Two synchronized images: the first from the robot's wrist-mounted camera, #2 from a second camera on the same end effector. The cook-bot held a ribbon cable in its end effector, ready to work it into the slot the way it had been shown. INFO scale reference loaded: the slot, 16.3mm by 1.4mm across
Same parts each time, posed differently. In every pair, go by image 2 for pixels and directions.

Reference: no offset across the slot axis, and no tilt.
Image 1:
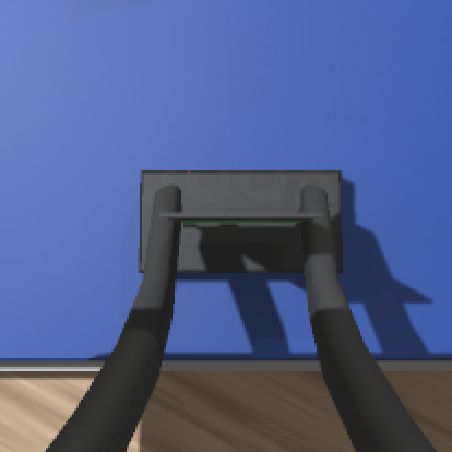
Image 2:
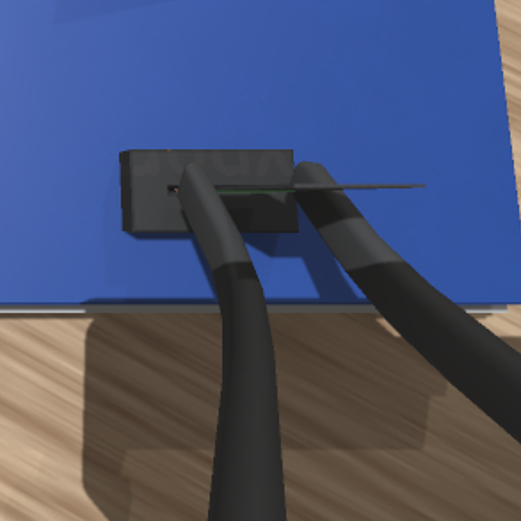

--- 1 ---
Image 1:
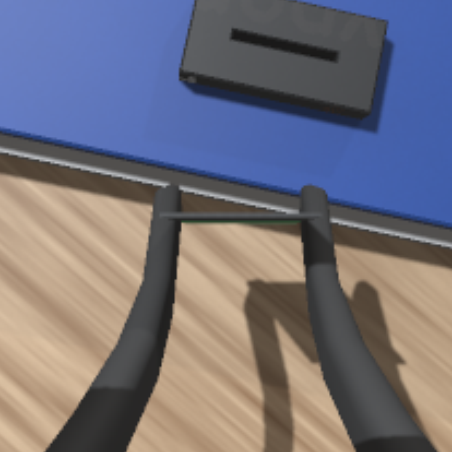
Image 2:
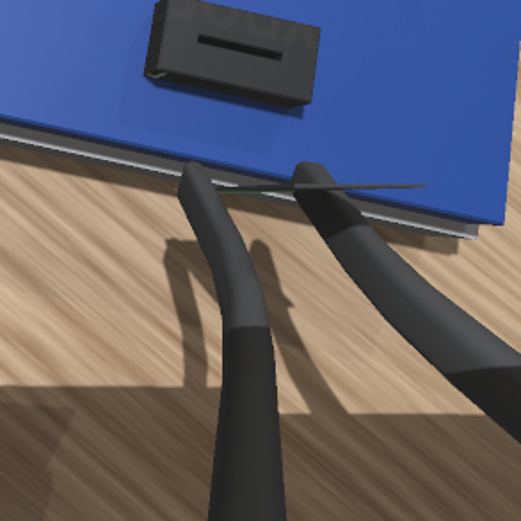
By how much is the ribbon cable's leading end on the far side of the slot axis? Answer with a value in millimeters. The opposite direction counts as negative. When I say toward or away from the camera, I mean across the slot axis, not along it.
-12.3
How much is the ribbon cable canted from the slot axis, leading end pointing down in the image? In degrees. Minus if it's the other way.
1.5
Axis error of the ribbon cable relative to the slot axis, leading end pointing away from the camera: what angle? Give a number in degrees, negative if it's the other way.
3.4
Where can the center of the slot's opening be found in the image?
(241, 47)

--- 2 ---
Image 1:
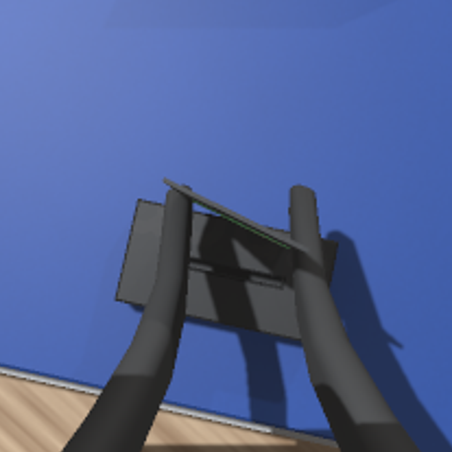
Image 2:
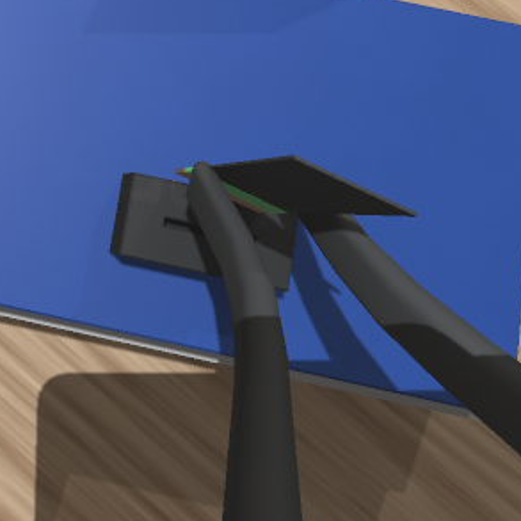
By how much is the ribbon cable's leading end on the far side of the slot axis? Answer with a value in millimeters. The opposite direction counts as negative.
1.1
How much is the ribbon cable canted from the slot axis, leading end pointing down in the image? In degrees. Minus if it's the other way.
0.1
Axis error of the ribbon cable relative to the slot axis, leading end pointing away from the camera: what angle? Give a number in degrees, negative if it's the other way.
-0.1
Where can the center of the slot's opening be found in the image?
(210, 231)

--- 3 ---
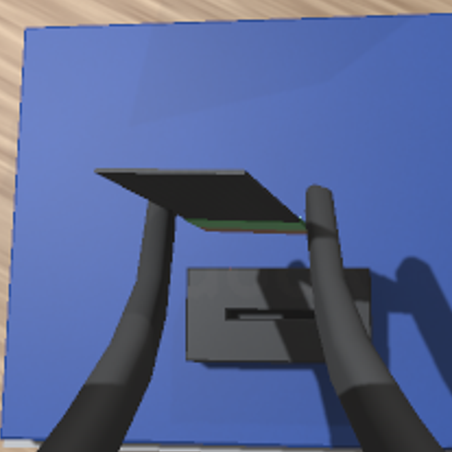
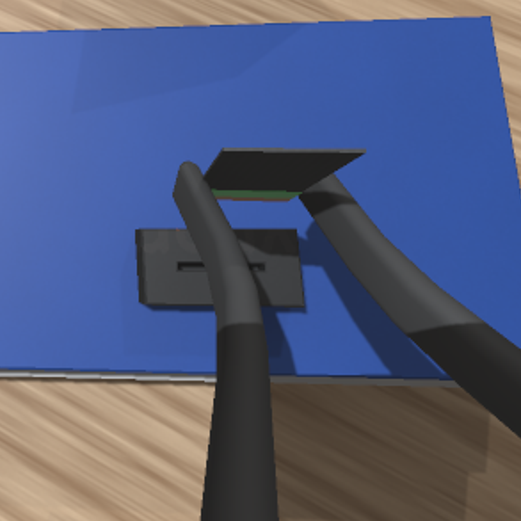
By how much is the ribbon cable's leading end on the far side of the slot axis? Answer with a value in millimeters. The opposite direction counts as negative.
-0.5
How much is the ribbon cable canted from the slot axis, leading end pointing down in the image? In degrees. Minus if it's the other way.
5.0
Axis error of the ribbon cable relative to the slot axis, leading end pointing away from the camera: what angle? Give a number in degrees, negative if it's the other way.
7.4
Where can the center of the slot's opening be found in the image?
(221, 267)
